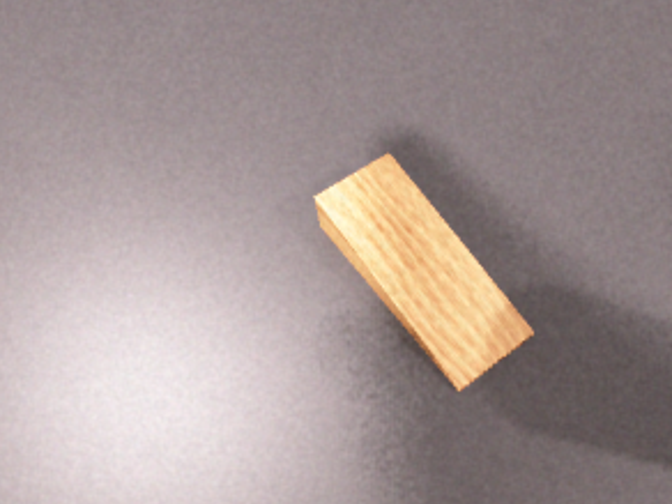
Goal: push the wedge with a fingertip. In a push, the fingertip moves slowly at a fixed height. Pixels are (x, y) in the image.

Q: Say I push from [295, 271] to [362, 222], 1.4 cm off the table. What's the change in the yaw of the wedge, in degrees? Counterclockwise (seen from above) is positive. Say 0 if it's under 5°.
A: -16
